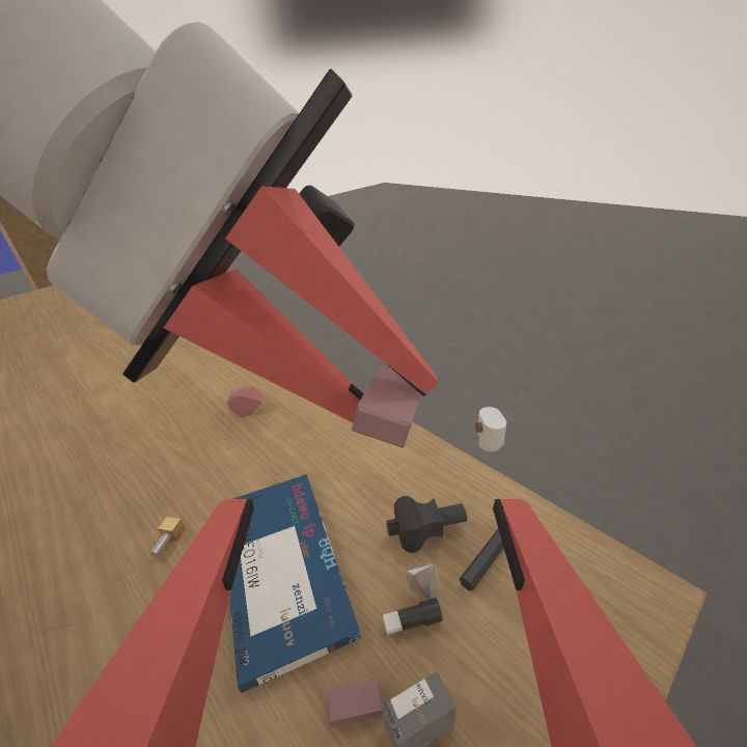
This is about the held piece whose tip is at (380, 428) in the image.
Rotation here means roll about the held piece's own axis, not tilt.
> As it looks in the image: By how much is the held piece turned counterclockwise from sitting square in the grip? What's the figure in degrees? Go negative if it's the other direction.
28
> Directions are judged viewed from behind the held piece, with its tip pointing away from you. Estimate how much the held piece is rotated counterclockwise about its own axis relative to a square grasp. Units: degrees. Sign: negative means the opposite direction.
-28
